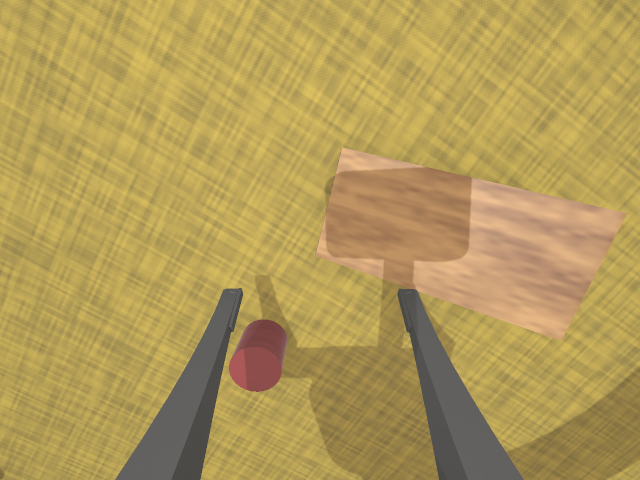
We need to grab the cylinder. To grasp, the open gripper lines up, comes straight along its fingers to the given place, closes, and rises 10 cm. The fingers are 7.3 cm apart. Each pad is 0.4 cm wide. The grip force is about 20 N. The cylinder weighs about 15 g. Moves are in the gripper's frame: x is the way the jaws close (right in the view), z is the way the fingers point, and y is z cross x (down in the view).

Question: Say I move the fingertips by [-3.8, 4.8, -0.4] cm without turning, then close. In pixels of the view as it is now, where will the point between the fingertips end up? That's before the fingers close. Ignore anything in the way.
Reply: [252, 352]

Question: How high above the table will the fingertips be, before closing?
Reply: 1.7 cm

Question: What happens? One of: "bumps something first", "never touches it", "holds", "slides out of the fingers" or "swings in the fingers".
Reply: holds

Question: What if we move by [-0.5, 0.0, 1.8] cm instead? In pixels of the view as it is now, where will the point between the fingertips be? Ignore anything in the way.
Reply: [310, 264]

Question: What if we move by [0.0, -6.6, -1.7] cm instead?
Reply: [320, 185]

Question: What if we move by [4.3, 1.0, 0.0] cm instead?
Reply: [408, 304]

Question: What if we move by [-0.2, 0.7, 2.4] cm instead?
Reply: [317, 264]

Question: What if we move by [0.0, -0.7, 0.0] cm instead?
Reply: [320, 281]
